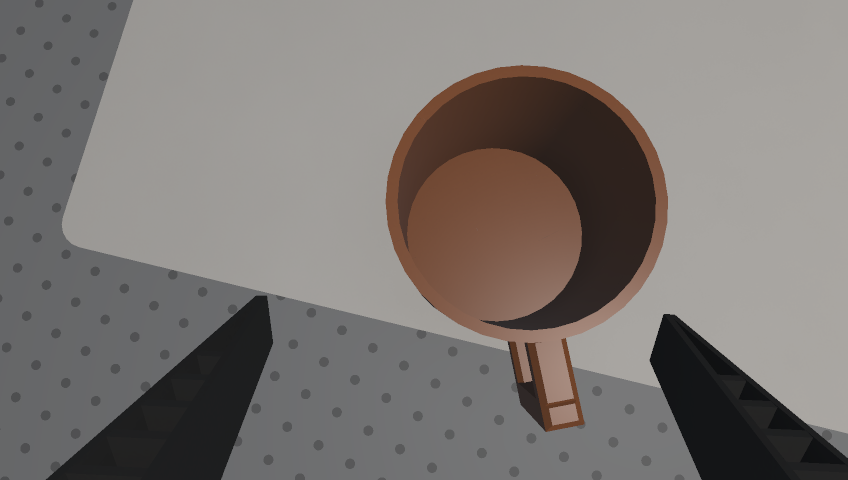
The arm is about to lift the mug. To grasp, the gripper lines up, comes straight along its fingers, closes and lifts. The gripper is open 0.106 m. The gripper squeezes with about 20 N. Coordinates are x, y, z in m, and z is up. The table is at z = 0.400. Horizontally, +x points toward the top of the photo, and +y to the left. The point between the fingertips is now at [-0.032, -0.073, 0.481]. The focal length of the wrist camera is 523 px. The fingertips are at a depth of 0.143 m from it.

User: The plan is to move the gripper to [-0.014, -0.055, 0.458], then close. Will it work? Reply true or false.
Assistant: false

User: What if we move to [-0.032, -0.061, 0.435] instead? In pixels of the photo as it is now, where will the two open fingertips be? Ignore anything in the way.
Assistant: [276, 315] and [569, 329]

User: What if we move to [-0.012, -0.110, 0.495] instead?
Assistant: [404, 242] and [827, 261]

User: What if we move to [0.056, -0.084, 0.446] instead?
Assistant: [339, 72] and [633, 83]

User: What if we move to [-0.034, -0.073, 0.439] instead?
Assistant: [306, 322] and [606, 336]

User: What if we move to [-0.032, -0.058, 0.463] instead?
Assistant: [241, 318] and [582, 333]

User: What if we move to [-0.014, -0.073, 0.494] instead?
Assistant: [257, 249] and [675, 268]
